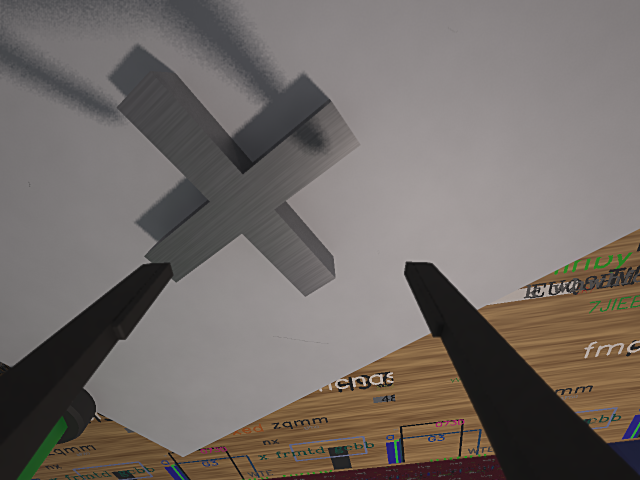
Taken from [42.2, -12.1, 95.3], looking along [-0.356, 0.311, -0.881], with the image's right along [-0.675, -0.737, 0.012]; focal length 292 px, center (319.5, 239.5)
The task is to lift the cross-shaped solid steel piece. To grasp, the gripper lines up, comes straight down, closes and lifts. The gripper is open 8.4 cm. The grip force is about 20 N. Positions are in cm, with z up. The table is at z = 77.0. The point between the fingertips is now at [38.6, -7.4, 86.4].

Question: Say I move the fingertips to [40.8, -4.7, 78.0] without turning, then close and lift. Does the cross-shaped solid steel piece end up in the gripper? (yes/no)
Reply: yes

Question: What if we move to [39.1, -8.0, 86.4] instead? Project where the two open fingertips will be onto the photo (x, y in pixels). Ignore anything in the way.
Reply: [169, 247] and [410, 246]

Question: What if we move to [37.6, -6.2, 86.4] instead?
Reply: [174, 301] and [392, 299]

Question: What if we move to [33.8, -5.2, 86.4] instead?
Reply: [235, 362] and [424, 360]

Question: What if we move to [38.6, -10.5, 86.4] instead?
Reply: [228, 213] and [483, 212]

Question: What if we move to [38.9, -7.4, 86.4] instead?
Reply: [164, 262] and [399, 261]

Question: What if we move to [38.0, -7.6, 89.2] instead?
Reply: [151, 330] and [448, 327]

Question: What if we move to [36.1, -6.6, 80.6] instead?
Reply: [246, 244] and [391, 244]

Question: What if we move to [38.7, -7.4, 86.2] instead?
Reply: [173, 263] and [401, 262]
